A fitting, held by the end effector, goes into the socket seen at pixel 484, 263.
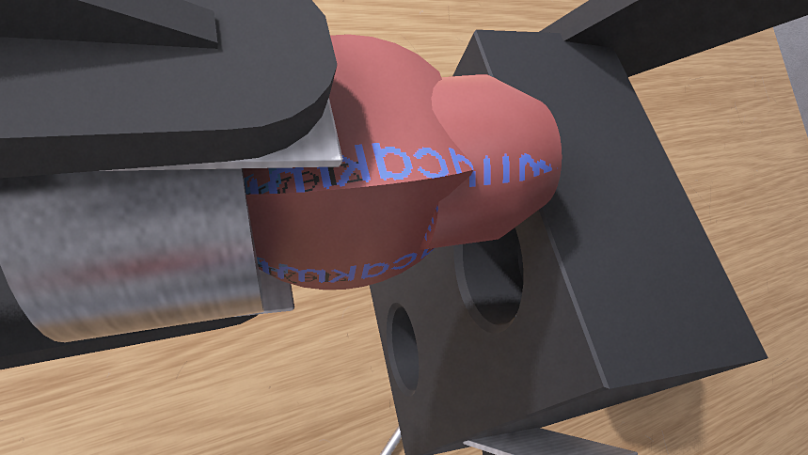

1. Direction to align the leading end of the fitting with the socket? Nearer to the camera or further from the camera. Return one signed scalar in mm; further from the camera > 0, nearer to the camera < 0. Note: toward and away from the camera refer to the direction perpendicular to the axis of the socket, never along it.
15.9
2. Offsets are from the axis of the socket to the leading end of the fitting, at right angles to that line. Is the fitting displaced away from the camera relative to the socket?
No
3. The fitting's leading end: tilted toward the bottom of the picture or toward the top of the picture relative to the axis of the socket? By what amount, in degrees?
3° up
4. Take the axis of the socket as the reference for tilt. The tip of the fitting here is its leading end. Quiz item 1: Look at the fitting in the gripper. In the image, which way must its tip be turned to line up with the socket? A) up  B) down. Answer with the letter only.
B
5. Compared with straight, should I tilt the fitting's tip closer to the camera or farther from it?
Farther from the camera.
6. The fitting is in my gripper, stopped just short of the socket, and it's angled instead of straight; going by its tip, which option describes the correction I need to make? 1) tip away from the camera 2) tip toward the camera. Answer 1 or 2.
1
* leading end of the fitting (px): (532, 154)
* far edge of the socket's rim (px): (457, 260)
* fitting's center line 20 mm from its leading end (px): (347, 173)
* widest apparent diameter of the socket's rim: 125 px
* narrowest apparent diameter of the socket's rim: 61 px
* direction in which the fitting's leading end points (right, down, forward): [0.97, -0.13, 0.20]
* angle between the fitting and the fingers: 8°
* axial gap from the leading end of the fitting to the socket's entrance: 2.0 mm
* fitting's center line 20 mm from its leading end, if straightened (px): (350, 160)
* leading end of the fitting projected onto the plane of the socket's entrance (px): (548, 153)
